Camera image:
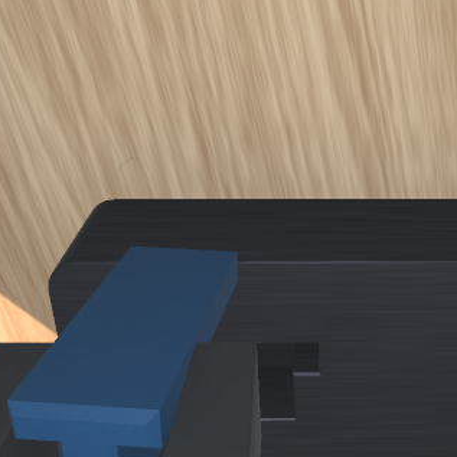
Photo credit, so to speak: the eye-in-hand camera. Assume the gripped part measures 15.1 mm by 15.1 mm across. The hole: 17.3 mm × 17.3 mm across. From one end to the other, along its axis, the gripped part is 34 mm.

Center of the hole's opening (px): (269, 382)
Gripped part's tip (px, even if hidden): (188, 292)
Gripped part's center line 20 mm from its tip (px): (137, 383)
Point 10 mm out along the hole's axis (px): (263, 428)
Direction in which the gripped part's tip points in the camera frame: [0.07, -0.29, 0.95]
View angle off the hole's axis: 45°
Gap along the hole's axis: 11 mm
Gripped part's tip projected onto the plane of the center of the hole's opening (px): (202, 250)

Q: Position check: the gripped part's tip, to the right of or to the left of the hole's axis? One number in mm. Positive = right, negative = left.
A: -15

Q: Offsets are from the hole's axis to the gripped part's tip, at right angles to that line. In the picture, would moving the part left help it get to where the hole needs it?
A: No

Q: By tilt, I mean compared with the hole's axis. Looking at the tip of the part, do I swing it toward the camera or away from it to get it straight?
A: Toward

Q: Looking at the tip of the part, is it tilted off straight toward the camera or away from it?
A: Away

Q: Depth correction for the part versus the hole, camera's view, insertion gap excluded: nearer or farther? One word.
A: farther

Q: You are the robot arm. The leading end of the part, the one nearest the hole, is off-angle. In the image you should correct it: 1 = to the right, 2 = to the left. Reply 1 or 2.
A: 2

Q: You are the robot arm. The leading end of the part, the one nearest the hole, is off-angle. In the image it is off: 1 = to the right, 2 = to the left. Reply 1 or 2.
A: 1
